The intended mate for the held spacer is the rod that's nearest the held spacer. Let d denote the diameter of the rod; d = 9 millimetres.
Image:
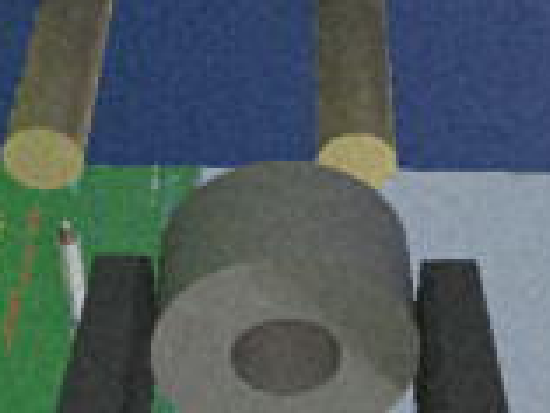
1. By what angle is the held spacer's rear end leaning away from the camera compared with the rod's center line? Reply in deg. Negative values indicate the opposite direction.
-3
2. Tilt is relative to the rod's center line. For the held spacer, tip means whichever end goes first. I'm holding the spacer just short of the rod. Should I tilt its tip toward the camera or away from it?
Toward the camera.
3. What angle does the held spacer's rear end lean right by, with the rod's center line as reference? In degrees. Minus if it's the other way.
2
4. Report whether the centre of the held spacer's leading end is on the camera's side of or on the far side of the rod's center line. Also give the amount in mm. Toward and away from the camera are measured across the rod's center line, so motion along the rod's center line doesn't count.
Camera's side, 2 mm
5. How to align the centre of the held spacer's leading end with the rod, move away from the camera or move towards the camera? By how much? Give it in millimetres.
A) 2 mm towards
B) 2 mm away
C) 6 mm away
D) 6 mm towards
B
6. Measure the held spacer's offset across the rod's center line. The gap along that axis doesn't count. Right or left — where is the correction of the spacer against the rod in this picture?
Right
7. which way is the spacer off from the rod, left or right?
left
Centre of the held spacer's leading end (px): (284, 256)
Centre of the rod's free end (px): (356, 164)
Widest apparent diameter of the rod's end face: 80 px
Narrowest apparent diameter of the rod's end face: 60 px
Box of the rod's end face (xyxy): [316, 134, 396, 194]
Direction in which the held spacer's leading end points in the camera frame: [-0.03, -0.63, 0.77]
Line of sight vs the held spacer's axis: 42 deg
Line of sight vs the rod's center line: 41 deg
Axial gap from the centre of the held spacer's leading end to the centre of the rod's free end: 16 mm
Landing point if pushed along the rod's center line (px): (286, 153)
